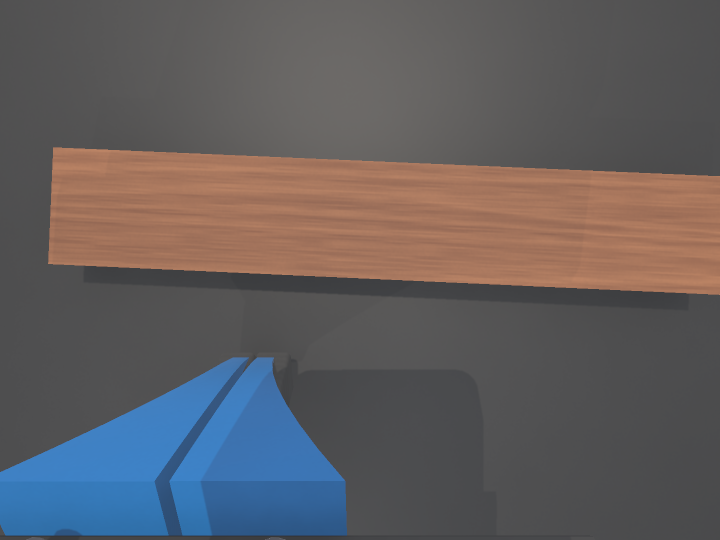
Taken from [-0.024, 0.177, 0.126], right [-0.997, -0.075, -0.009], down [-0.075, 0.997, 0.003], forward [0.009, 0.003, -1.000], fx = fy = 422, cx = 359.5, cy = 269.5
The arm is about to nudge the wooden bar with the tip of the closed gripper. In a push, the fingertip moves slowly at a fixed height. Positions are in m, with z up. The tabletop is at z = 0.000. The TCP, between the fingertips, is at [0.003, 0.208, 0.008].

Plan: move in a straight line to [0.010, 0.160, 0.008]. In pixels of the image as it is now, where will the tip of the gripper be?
[247, 199]

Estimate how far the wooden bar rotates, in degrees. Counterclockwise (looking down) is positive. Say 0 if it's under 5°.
-16
